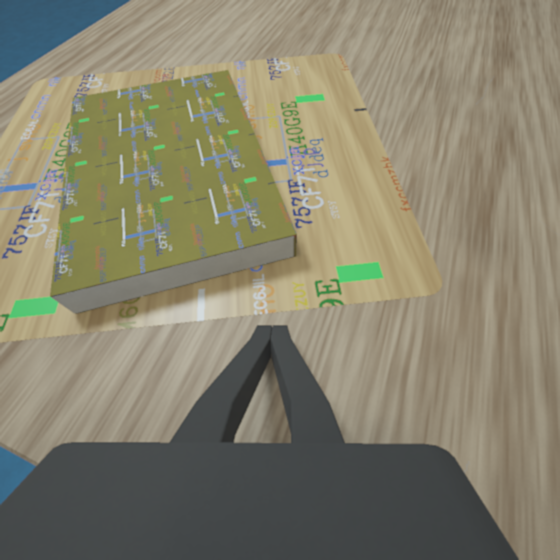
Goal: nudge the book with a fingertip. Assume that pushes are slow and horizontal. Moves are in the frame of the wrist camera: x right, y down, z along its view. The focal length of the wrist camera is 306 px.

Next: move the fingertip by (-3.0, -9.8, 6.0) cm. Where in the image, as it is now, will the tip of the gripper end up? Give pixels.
(234, 191)

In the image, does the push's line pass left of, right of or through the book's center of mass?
Right of it

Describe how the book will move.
It slides, and turns counterclockwise by about 10° (seen from above).

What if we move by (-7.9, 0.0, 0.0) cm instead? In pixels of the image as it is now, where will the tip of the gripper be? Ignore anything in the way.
(132, 334)

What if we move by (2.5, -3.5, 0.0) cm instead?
(316, 272)
